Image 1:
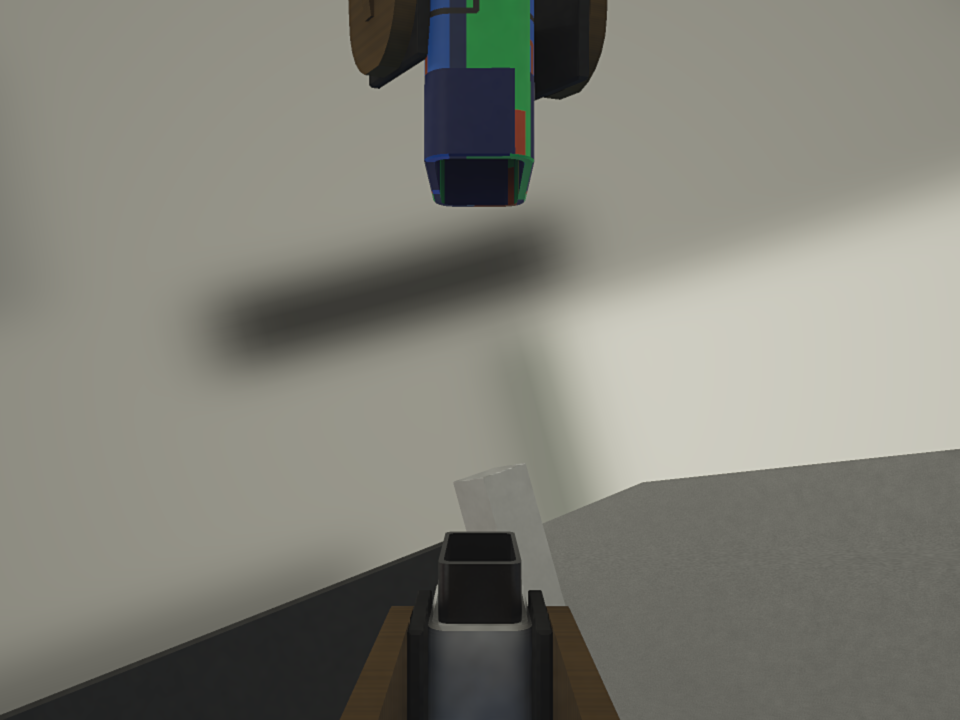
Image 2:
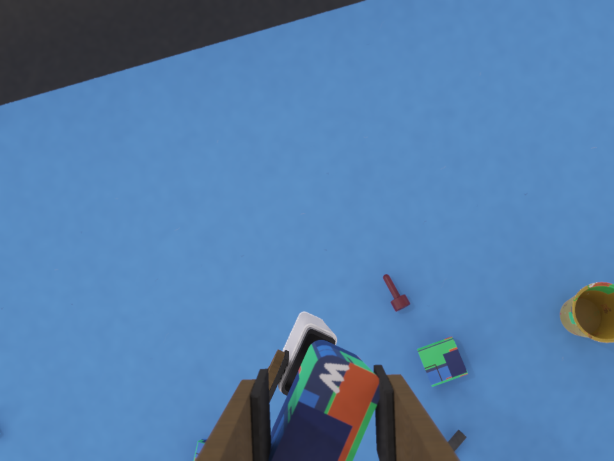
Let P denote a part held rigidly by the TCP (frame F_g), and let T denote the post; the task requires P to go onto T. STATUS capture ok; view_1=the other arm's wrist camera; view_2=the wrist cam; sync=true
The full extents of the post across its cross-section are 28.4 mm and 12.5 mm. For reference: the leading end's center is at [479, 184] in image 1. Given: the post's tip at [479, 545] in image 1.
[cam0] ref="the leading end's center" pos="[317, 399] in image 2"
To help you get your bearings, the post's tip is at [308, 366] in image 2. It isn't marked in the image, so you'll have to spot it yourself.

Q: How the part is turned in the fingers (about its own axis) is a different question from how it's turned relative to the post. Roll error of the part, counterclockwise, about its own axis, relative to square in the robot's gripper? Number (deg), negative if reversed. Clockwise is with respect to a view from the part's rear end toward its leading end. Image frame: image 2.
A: -27
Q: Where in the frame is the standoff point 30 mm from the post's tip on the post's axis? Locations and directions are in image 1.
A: [479, 364]
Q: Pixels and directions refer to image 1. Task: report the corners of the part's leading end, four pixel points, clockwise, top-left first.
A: [422, 155], [536, 155], [524, 207], [434, 207]
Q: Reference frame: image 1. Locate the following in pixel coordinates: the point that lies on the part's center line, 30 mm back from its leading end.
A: [479, 10]
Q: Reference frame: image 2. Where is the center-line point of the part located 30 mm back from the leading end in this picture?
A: [324, 429]
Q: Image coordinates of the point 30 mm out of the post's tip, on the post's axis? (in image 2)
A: [312, 380]
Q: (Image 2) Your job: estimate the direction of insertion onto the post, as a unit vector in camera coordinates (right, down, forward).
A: [-0.04, 0.10, 0.99]
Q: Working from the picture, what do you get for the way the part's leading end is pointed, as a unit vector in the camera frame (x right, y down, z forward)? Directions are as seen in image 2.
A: [-0.04, 0.10, 0.99]
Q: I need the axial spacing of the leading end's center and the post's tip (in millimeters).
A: 60.3 mm
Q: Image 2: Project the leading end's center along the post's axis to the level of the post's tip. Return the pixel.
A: [308, 365]
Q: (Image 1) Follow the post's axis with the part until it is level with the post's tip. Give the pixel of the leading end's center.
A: [479, 545]
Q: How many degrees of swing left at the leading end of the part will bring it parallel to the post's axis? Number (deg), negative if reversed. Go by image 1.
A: 0
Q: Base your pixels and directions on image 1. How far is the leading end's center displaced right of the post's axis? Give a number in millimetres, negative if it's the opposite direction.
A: -0.1
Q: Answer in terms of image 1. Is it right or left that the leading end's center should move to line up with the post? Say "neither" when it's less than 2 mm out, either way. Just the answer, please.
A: neither
